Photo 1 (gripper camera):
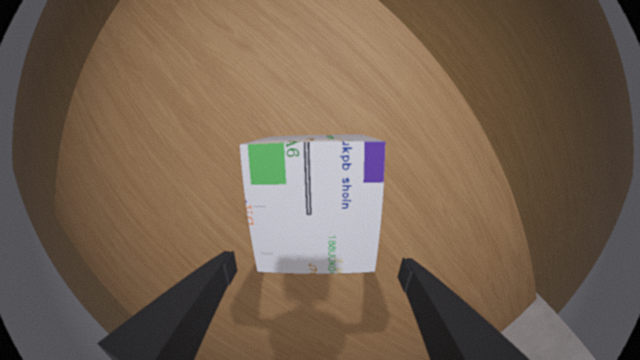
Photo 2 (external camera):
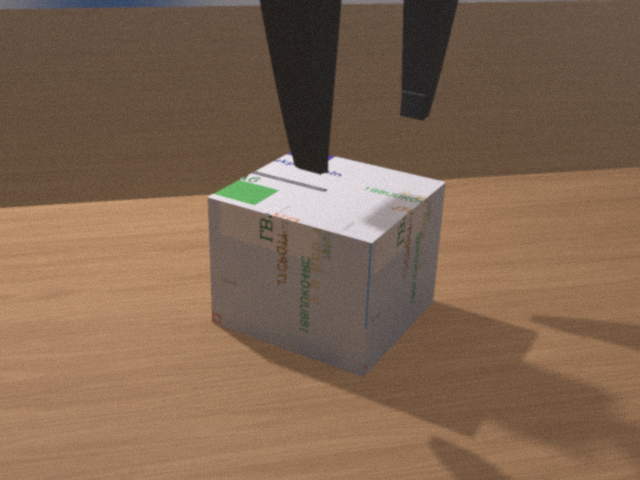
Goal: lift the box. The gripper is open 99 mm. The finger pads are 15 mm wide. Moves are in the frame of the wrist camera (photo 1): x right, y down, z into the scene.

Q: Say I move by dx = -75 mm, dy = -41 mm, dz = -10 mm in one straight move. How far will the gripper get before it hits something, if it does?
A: All the way

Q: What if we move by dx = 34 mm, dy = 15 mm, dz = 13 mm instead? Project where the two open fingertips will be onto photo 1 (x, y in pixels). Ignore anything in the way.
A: [294, 277] and [434, 273]

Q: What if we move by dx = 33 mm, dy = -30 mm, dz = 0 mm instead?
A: [288, 214] and [449, 216]
